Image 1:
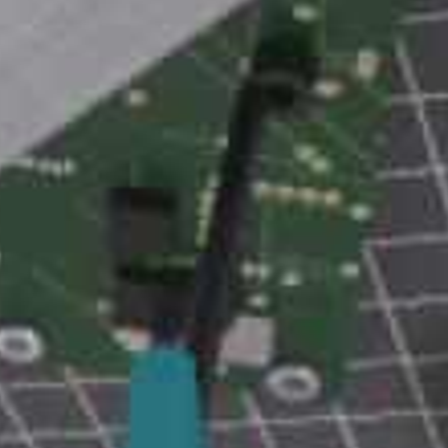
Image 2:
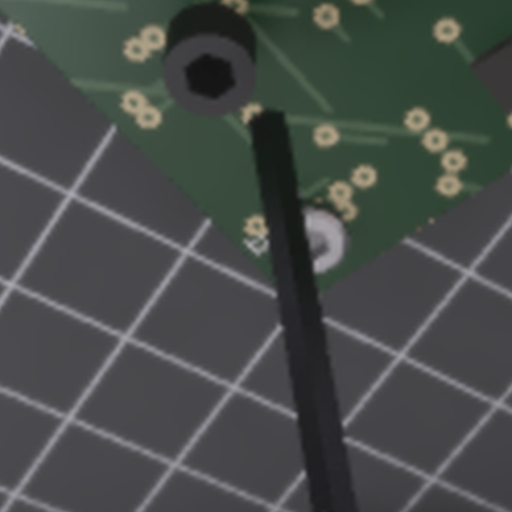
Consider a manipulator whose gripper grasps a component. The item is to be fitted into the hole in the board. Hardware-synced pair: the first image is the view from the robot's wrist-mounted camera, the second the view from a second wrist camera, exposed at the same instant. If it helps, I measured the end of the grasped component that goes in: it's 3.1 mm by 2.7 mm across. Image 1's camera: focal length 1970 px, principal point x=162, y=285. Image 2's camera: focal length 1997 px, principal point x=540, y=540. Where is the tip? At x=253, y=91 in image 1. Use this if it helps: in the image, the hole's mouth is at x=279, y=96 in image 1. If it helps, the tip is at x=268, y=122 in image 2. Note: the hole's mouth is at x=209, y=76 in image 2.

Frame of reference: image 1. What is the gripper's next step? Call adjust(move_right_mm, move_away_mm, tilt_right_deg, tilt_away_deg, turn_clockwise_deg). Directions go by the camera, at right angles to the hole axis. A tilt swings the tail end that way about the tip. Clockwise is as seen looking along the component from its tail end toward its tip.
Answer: adjust(2.4, 3.7, 1, 9, 2)
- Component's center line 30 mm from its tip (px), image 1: x=209, y=308
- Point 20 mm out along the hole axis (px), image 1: x=252, y=256
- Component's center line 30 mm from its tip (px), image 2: x=321, y=428
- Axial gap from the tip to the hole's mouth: 4 mm
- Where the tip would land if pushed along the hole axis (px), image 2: x=267, y=96
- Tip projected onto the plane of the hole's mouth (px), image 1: x=258, y=64
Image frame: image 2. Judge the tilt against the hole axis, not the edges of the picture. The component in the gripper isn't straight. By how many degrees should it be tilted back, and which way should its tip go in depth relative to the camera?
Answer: 7°, tip away from the camera
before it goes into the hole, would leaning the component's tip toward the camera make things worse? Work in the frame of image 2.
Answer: yes
